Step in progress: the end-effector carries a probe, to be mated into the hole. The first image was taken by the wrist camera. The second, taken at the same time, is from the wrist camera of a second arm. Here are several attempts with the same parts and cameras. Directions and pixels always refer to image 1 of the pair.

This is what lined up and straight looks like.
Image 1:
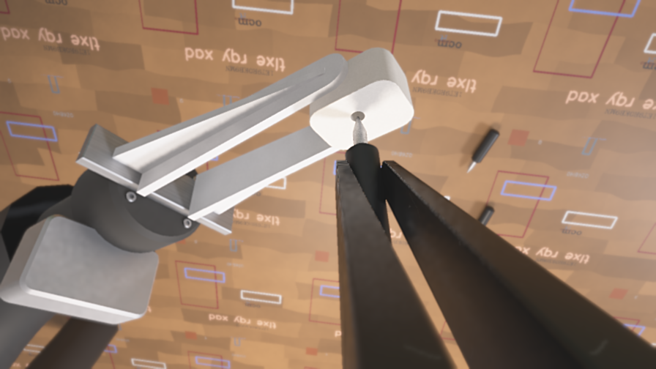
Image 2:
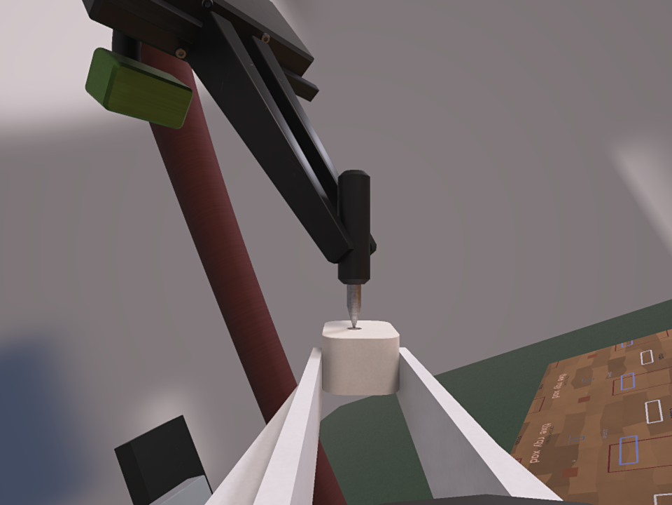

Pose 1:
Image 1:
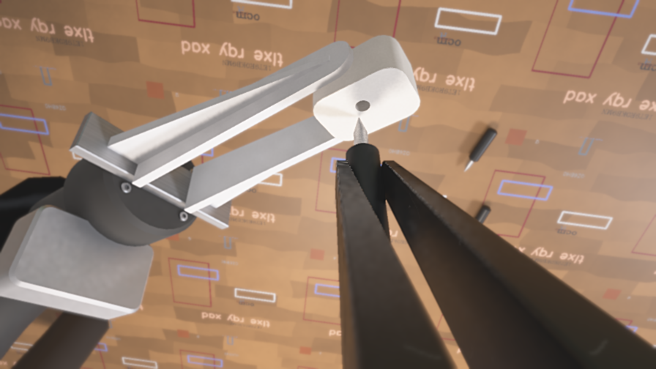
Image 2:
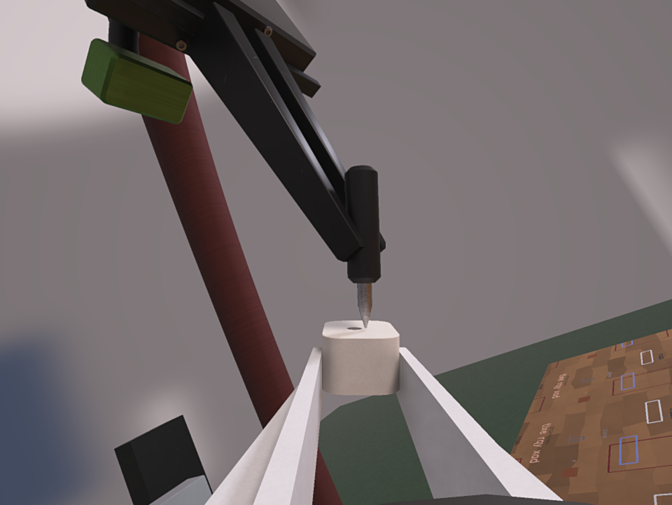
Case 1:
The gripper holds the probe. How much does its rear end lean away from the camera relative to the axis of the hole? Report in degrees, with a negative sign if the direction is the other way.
-2
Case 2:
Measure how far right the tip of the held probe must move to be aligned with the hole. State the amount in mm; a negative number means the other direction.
1.9
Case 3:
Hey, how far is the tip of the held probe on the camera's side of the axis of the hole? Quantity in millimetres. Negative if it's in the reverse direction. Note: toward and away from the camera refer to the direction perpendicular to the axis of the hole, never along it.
-5.2
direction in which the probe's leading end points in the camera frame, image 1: [-0.02, -0.81, 0.59]
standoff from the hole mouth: 0.8 mm

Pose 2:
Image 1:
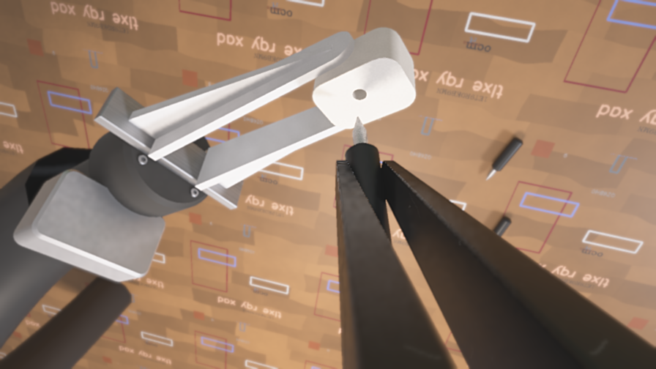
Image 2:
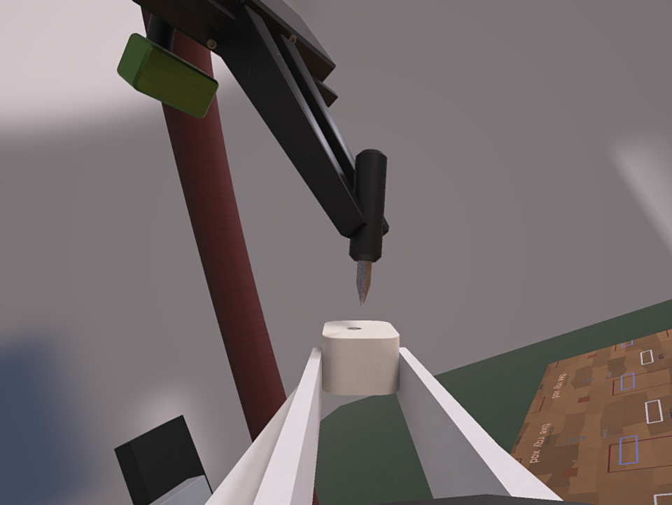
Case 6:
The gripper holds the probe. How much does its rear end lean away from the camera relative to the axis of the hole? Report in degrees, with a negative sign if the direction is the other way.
1
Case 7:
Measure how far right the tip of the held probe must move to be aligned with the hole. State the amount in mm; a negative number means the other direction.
0.3
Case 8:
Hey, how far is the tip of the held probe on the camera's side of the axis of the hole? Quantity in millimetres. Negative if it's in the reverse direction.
-3.4
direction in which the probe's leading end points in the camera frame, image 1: [-0.04, -0.82, 0.57]
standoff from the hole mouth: 8.5 mm

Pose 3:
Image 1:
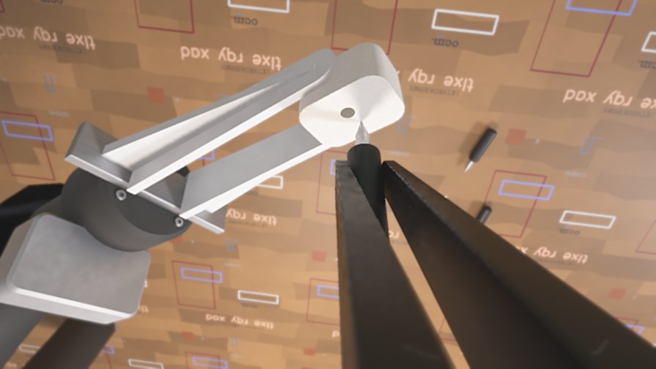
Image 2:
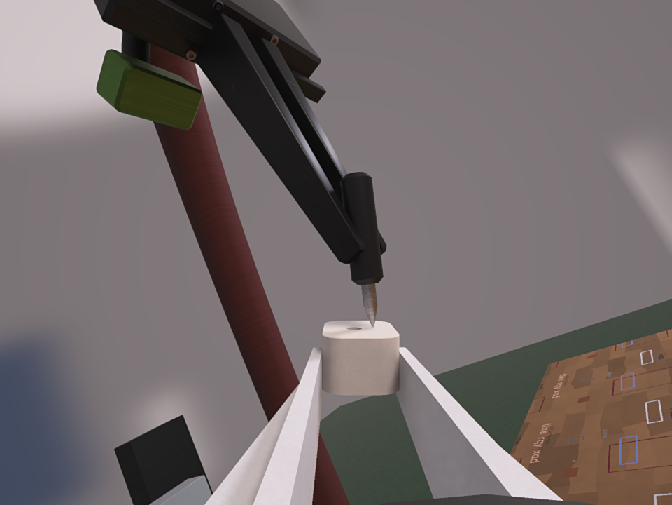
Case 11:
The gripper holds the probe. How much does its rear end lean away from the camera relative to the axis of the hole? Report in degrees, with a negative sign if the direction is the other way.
-6
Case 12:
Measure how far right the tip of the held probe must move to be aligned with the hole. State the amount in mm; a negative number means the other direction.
-4.7
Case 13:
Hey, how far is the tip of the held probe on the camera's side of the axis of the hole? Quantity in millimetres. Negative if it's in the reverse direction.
-5.6
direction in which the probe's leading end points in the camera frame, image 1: [0.01, -0.76, 0.65]
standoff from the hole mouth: 0.2 mm
